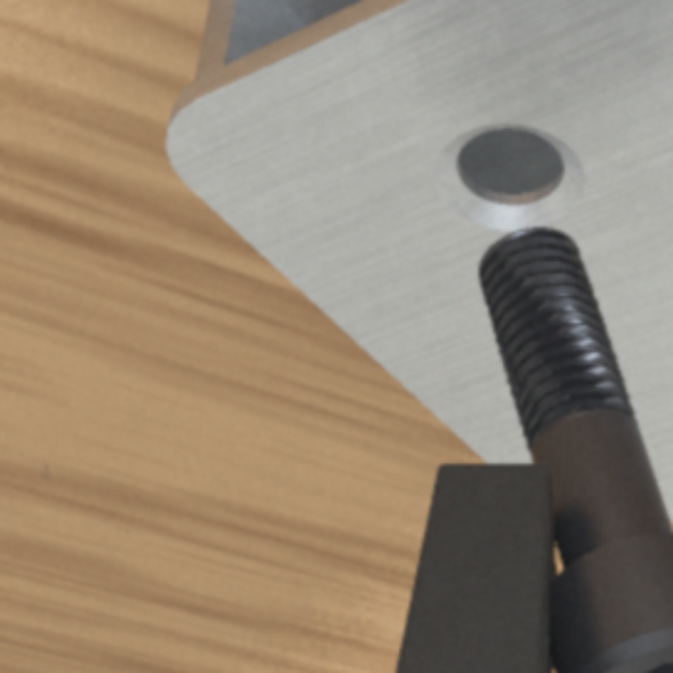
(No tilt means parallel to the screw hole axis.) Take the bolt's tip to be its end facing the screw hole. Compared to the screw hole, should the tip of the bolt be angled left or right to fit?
Right.
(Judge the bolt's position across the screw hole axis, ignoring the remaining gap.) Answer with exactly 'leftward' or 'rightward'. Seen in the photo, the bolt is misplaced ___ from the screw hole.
rightward
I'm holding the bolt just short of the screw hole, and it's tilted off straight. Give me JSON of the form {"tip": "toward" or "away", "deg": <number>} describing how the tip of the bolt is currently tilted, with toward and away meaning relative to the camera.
{"tip": "away", "deg": 2}
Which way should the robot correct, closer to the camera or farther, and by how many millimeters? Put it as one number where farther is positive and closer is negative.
+2.4 mm
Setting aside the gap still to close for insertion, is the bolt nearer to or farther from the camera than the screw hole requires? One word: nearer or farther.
nearer
